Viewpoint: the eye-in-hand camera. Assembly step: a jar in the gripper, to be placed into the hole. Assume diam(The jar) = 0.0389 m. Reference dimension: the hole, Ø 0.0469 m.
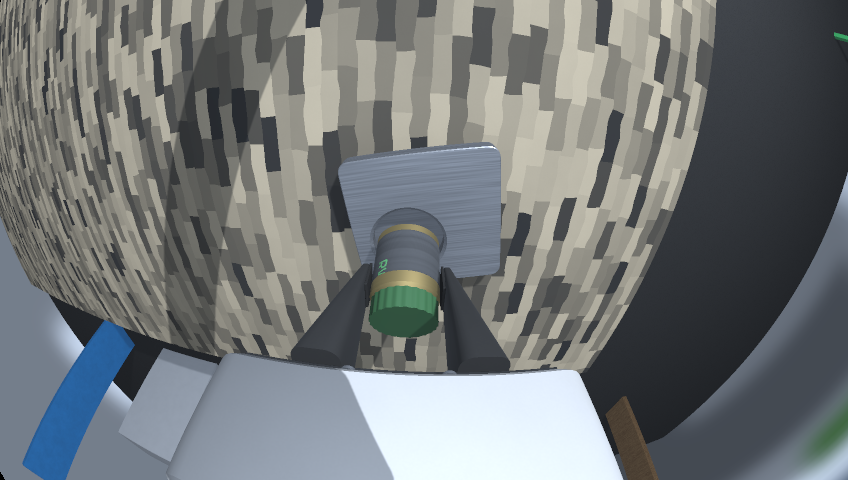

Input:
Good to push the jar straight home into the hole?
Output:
No. Swing the jar's rear end 16 degrees towards the camera, pivoting on its leading end. Then slide it straight in.
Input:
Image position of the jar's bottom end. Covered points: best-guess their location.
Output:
[408, 243]
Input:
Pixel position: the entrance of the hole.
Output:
[408, 242]
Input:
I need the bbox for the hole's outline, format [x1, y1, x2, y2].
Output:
[372, 210, 443, 270]
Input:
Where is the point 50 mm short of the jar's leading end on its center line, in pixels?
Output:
[404, 313]
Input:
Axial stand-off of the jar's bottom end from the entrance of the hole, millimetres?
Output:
4.8 mm
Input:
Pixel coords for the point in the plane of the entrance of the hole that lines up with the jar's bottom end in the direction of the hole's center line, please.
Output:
[408, 239]
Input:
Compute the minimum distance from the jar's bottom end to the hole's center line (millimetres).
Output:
2.5 mm
